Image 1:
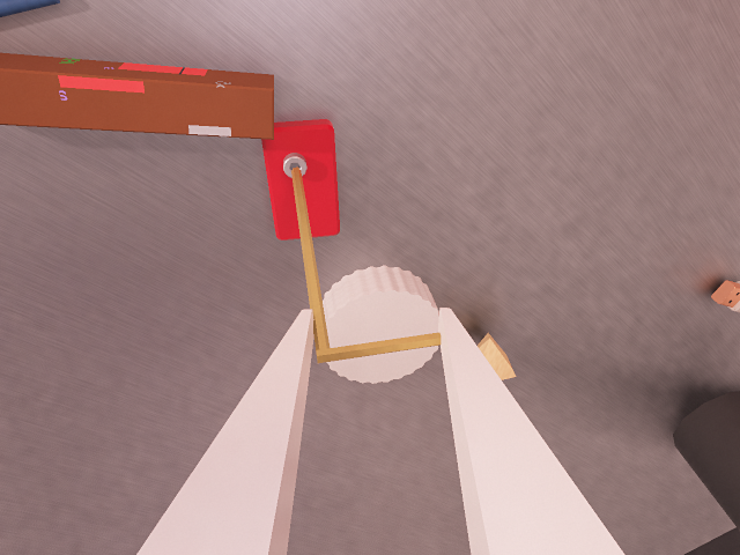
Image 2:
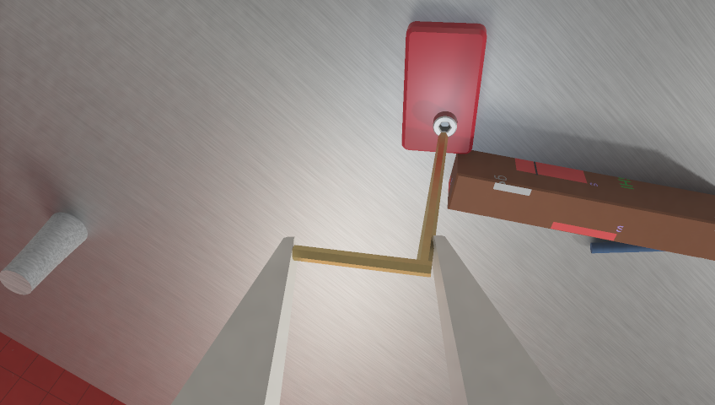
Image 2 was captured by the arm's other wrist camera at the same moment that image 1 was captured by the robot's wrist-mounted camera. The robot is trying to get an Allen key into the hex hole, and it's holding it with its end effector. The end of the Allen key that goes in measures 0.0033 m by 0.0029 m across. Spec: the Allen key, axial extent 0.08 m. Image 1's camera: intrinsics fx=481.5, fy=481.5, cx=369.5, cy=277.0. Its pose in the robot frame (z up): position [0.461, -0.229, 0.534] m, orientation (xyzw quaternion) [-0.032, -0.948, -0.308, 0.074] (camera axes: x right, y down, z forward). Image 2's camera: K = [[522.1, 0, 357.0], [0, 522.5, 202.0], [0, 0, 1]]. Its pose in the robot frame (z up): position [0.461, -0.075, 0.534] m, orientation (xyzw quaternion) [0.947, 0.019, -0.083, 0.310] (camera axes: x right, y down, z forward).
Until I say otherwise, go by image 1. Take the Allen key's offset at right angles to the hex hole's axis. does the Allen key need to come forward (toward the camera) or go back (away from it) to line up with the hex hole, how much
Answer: back, 1.0 mm
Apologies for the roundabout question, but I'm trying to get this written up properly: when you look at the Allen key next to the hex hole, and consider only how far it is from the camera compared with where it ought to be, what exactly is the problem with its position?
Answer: It's too close to the camera
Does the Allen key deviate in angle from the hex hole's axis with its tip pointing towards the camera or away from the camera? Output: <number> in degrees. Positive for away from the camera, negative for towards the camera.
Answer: -9
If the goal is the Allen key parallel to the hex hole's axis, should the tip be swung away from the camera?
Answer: yes
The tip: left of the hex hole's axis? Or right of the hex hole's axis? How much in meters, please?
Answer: right, 0.0002 m
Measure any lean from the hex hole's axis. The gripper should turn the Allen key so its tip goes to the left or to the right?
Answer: So the tip goes to the right.
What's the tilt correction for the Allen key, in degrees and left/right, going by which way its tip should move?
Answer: 2° right
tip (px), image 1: [296, 170]
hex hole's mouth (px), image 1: [295, 168]
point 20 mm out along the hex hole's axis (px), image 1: [297, 193]
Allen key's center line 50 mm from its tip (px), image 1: [311, 270]
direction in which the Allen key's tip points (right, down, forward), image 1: [-0.19, -0.69, 0.70]
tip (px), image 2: [443, 136]
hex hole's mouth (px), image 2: [444, 127]
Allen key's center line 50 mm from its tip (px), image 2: [433, 204]
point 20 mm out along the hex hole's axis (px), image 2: [442, 157]
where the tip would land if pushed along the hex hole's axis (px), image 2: [443, 129]
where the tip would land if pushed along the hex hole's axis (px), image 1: [295, 165]
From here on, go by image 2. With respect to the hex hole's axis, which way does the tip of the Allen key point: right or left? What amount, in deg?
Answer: right, 1 degree
